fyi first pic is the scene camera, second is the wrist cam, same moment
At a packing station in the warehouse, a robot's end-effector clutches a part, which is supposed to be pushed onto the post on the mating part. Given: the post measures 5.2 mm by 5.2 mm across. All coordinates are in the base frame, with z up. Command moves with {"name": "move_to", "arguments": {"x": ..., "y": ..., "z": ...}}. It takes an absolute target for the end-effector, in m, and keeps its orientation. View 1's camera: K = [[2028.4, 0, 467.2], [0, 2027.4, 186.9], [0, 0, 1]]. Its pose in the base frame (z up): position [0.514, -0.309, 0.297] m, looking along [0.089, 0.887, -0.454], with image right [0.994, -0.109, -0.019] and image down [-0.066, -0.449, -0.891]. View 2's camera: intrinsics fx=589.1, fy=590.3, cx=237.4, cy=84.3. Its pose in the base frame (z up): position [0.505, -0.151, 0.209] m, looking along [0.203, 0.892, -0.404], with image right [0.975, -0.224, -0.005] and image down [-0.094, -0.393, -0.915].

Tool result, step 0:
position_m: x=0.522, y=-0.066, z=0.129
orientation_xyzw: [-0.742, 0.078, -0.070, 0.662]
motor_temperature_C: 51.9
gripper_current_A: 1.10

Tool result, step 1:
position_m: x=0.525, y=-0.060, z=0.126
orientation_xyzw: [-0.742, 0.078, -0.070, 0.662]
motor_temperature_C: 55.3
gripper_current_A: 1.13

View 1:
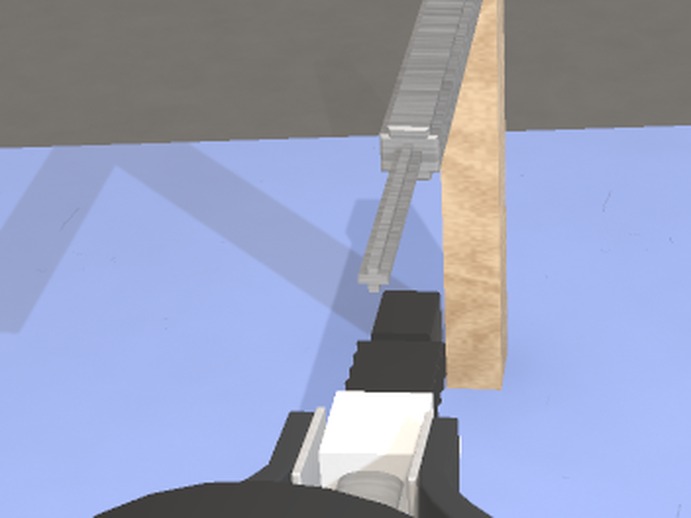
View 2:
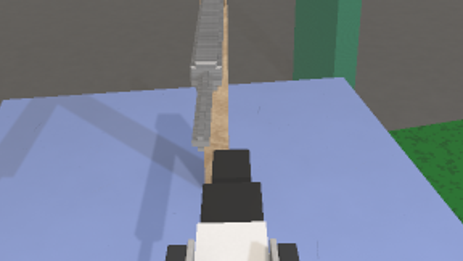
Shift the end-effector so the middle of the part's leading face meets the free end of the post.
{"name": "move_to", "arguments": {"x": 0.519, "y": -0.043, "z": 0.124}}

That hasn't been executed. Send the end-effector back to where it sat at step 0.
{"name": "move_to", "arguments": {"x": 0.522, "y": -0.066, "z": 0.129}}
